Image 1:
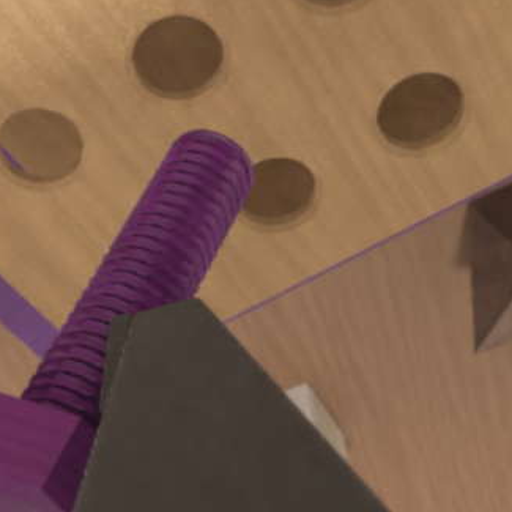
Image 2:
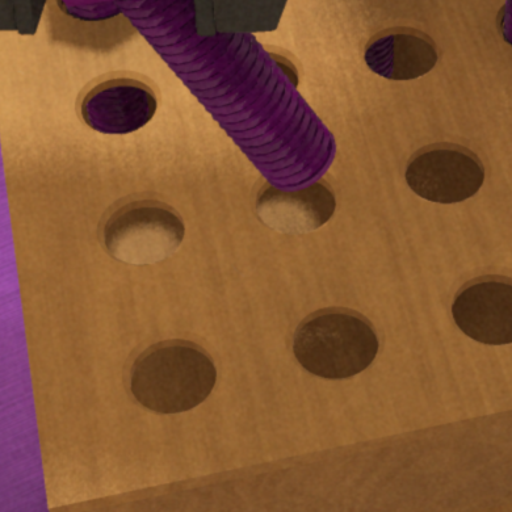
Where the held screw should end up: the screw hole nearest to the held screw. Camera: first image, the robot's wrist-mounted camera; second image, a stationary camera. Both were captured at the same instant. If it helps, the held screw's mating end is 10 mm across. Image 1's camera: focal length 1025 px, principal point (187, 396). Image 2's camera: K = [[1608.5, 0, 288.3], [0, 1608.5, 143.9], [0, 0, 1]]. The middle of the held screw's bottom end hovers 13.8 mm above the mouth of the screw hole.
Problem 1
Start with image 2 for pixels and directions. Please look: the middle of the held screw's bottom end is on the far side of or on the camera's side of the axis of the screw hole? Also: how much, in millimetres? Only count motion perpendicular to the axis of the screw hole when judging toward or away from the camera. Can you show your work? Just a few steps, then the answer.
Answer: Image 2: leading end at (302, 160), screw hole at (295, 197)
Image 1: leading end at (213, 163), screw hole at (178, 62)
Let g be the gap along the axis, d the offset away from image 2's camera, and s the offset to the right in image 2
s ≈ 1.2 mm
In image 2 it looks 4.5 mm out along the axis: 0.62 g + 0.78 d = 4.5
In image 1 it looks 10.8 mm out along the axis: 0.49 g - 0.82 d - 0.29 s = 10.8
Solving: g = 13.9 mm, d = -5.3 mm
So: camera's side, 5.3 mm

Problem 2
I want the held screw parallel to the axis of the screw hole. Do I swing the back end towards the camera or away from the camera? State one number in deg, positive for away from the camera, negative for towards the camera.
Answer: -3
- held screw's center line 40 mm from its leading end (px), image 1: (48, 455)
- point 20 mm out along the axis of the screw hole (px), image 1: (187, 163)
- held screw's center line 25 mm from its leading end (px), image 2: (196, 33)
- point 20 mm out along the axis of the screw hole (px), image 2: (289, 96)
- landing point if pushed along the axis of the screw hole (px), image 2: (306, 228)
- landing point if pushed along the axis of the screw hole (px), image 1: (205, 95)
